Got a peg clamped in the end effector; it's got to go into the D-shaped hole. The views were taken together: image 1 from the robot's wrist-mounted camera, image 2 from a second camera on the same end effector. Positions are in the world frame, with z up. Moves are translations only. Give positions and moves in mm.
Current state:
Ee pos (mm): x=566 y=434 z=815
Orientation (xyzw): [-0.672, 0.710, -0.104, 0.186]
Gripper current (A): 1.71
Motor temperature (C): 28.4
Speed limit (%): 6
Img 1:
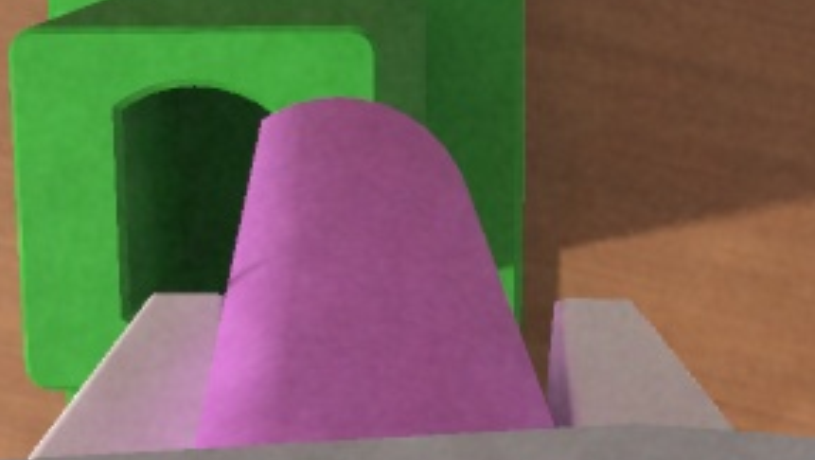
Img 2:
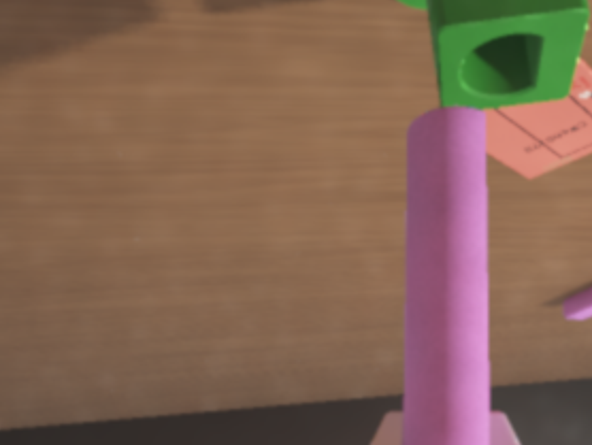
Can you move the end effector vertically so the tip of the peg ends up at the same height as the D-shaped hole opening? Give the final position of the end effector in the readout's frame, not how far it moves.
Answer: x=566 y=434 z=805
